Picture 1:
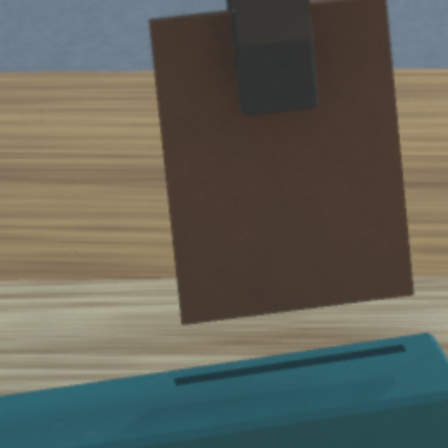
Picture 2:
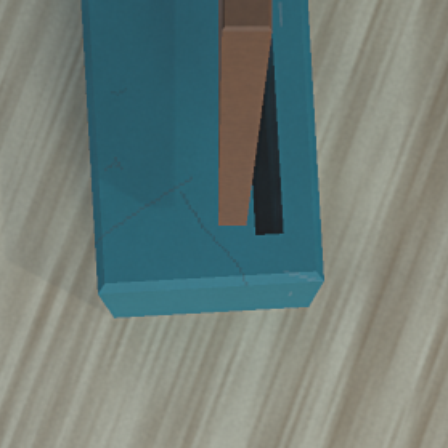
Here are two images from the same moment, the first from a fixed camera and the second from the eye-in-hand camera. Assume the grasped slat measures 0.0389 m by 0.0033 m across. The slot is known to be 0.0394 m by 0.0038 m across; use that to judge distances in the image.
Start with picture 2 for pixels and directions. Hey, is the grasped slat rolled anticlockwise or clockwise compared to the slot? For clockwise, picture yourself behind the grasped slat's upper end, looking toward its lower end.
Clockwise
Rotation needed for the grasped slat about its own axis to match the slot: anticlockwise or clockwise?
Anticlockwise
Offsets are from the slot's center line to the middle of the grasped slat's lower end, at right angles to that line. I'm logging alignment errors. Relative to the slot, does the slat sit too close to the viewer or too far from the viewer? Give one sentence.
It sits too close to the viewer.
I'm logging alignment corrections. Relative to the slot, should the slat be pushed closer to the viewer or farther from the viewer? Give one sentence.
It should be pushed farther from the viewer.
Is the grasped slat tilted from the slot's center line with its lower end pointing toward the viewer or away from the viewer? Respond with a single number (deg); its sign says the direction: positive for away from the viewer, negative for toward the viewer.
0
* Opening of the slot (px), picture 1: [290, 364]
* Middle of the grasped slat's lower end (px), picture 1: [297, 307]
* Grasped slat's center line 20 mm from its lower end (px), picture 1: [286, 191]
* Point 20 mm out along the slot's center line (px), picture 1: [279, 250]
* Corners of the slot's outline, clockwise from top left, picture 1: [173, 378], [402, 344], [406, 351], [175, 386]
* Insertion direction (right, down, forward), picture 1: [0.09, 0.99, 0.14]
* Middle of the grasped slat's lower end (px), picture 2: [232, 66]
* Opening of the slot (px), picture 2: [261, 87]
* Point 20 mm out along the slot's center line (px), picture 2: [270, 15]
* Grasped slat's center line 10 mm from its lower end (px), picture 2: [234, 27]
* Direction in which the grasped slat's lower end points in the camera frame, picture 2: [0.00, 0.00, 1.00]
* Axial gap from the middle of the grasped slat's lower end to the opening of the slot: 11.1 mm
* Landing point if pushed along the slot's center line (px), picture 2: [230, 101]
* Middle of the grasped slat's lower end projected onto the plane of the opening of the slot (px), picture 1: [304, 371]
